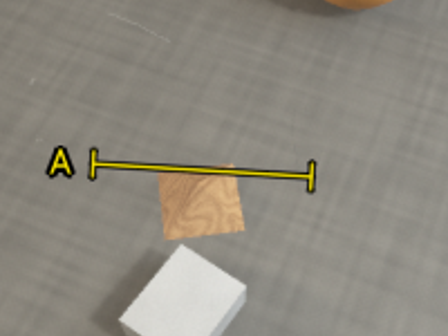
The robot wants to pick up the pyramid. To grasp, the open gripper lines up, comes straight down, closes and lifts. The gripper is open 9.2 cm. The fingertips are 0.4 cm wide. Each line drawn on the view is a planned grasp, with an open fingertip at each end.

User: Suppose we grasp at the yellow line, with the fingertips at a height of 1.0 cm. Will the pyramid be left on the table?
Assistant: Yes.
